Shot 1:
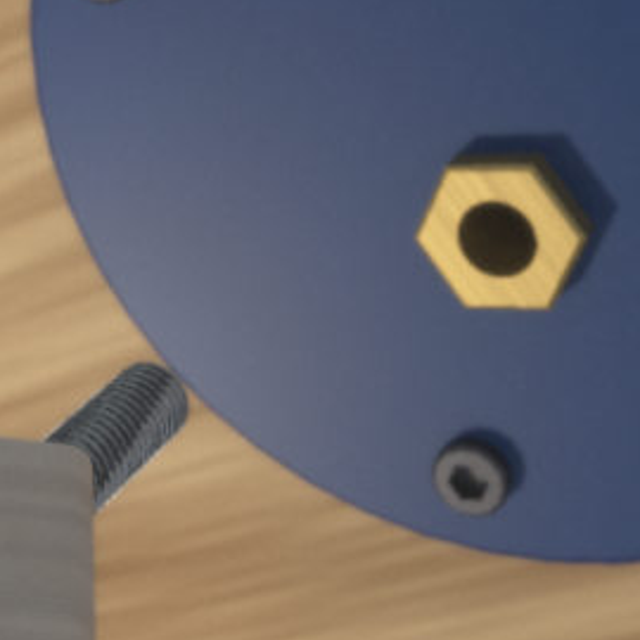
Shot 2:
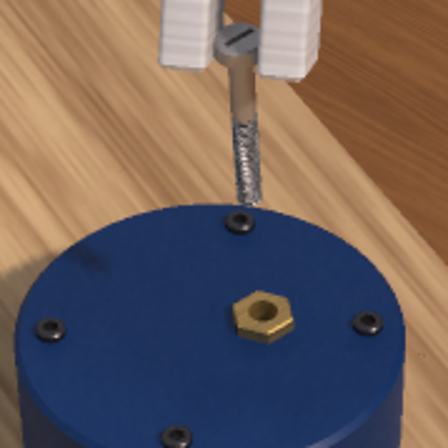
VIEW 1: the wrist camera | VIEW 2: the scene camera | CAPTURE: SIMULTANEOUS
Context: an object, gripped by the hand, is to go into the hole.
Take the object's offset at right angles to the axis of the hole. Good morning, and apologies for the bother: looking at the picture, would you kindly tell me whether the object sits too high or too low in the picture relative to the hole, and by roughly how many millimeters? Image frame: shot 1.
Too high, by 2 mm
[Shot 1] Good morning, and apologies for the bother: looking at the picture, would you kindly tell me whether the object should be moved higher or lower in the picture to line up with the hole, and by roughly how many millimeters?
Lower, by 2 mm
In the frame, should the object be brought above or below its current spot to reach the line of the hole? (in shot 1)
Below
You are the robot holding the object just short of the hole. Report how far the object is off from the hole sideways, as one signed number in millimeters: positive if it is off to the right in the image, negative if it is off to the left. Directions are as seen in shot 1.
-11 mm
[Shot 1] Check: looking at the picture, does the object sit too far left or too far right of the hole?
Too far left
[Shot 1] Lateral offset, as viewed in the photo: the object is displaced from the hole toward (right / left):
Left
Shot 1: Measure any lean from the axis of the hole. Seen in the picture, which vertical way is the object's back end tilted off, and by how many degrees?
Up, 2°
